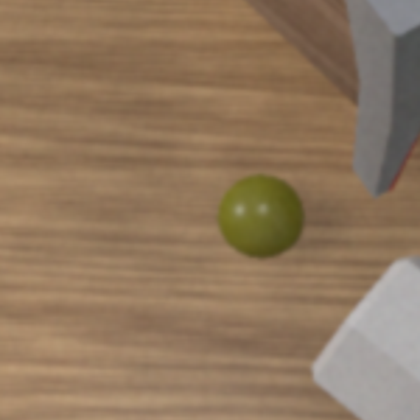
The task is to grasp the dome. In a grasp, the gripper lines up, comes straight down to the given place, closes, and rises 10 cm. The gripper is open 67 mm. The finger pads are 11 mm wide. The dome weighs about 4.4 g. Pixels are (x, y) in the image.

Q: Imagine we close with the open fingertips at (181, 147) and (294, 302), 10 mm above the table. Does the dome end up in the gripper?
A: No.
